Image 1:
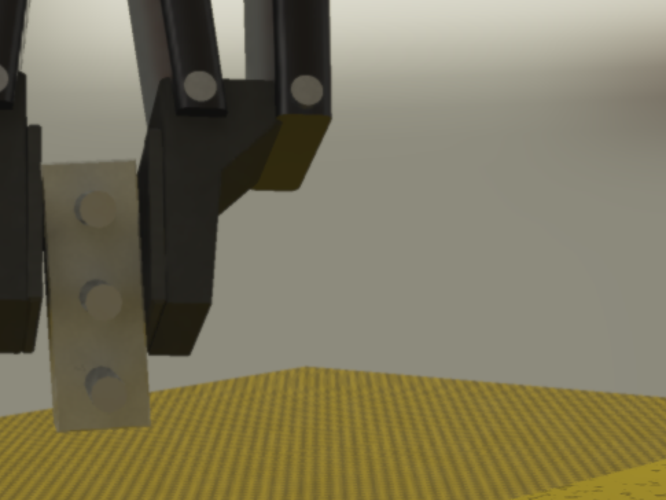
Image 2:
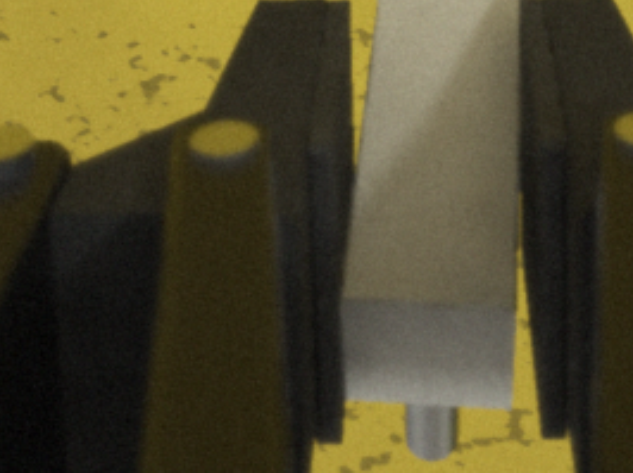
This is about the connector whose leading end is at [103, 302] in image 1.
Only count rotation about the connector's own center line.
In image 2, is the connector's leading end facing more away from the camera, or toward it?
Away
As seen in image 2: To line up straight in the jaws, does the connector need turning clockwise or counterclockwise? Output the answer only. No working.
Counterclockwise
